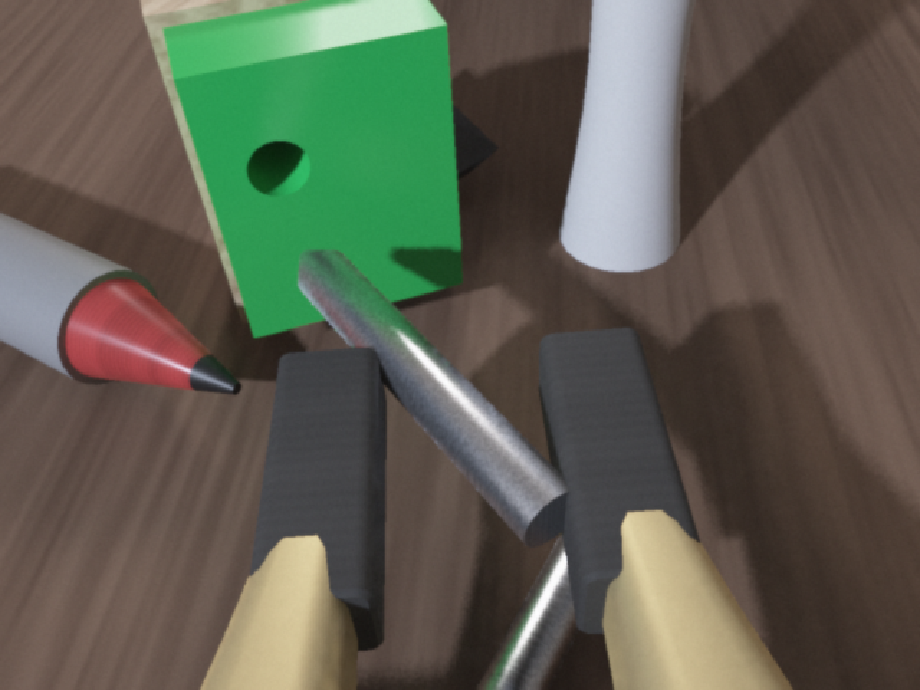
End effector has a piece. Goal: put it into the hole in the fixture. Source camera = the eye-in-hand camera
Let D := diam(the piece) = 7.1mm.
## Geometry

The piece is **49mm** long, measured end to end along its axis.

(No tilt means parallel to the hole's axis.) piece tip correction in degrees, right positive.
16

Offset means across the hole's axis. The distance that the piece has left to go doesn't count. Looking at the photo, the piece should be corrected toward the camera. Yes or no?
Yes

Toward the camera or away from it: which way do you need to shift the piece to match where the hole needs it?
Toward

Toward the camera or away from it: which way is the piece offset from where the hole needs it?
Away
